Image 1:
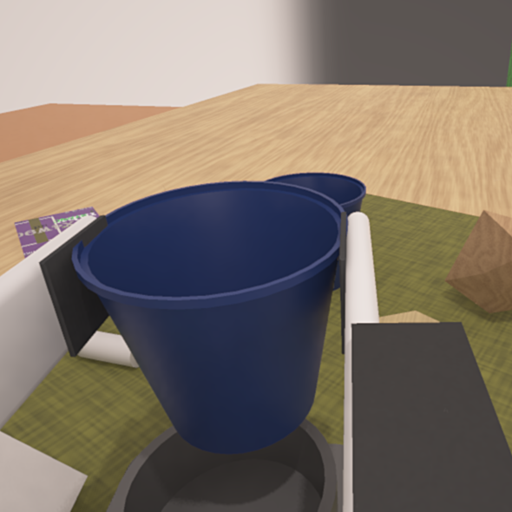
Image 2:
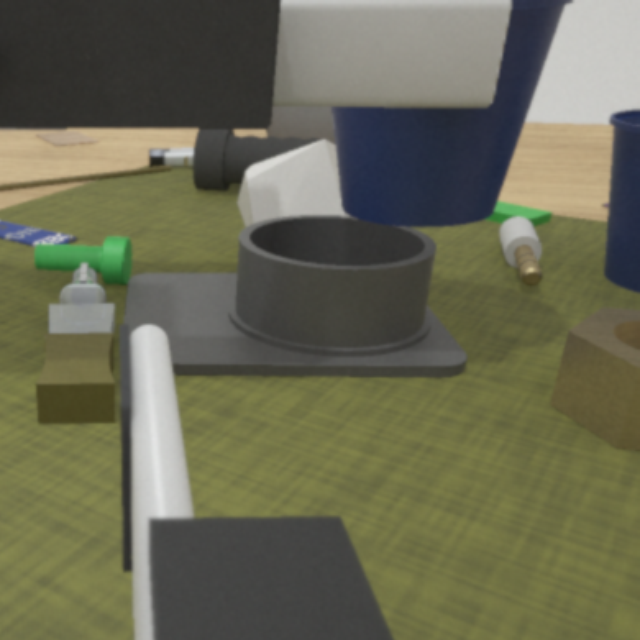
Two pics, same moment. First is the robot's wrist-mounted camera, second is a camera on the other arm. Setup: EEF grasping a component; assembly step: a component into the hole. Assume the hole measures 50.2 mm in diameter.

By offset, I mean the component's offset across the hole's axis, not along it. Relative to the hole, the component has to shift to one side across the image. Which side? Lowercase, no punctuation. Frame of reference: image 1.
left
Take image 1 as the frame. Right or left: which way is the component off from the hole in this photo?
It's off to the right.
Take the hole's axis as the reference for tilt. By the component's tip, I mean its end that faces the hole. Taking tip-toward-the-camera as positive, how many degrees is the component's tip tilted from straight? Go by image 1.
-2 degrees
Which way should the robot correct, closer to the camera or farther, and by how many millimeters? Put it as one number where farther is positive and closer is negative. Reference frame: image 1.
-20 mm
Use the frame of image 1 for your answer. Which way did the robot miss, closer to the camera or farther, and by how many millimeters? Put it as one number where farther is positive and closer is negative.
+20 mm
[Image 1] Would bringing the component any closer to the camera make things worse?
No
